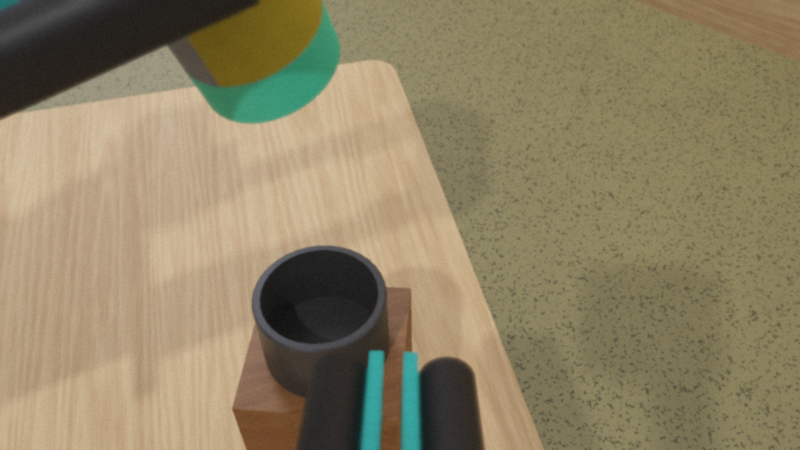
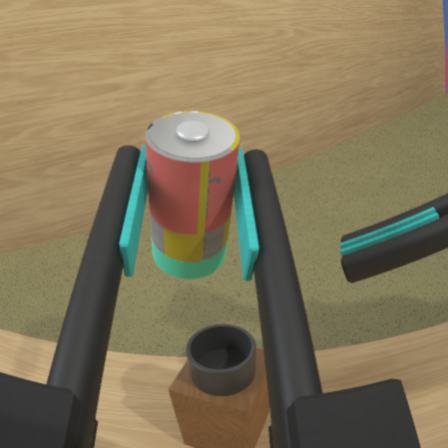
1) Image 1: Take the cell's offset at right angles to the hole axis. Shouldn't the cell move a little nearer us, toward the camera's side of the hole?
Yes

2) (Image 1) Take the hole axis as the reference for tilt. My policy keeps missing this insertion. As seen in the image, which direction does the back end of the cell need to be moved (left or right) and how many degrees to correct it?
Right, 15 degrees

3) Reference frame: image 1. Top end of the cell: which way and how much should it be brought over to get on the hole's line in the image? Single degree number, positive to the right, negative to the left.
15°

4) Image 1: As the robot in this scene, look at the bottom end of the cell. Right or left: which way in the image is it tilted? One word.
right

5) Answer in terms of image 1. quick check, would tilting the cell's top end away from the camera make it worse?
no

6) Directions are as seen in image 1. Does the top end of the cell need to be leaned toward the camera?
No

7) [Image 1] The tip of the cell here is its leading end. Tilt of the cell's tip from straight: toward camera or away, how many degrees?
Away, 9°

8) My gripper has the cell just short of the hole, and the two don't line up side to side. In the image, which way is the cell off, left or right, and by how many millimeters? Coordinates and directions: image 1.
Left, 2.0 mm

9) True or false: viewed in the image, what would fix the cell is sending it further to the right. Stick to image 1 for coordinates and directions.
True

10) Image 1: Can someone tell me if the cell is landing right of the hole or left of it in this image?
It's landing left of it.
